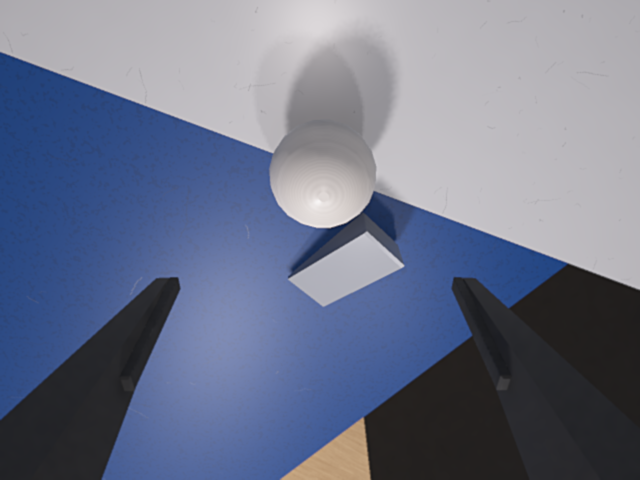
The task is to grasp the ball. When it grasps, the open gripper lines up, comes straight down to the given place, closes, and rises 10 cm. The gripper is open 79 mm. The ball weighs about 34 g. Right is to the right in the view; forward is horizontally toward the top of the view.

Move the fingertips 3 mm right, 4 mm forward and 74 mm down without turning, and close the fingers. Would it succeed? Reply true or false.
true
